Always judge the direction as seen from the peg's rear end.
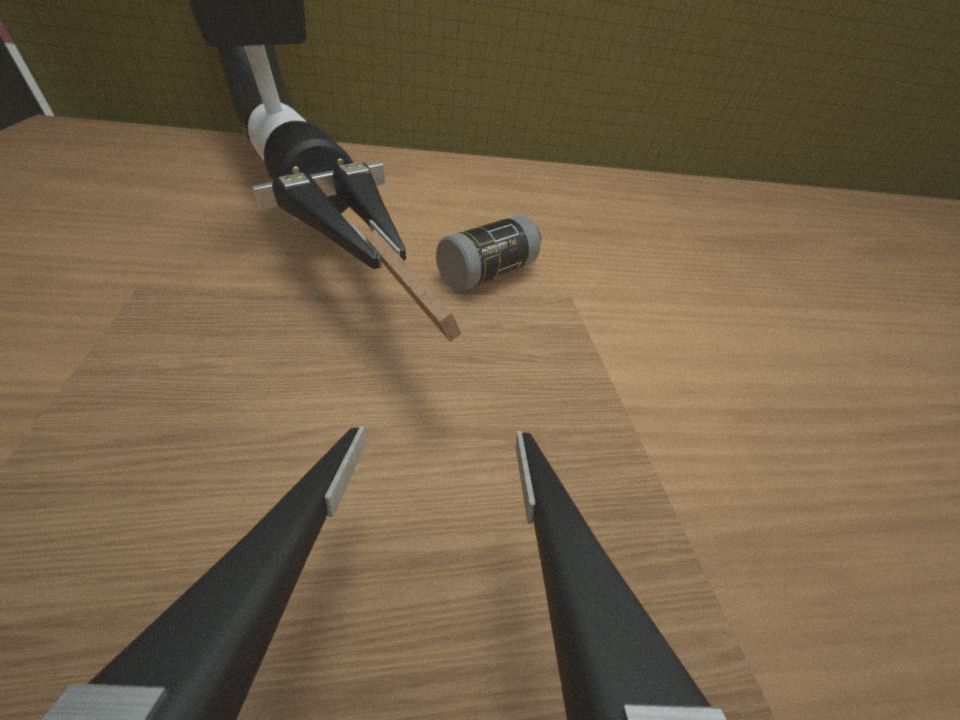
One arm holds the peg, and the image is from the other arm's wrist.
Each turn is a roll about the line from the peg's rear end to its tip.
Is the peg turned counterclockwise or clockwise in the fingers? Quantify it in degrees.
Clockwise, 20°
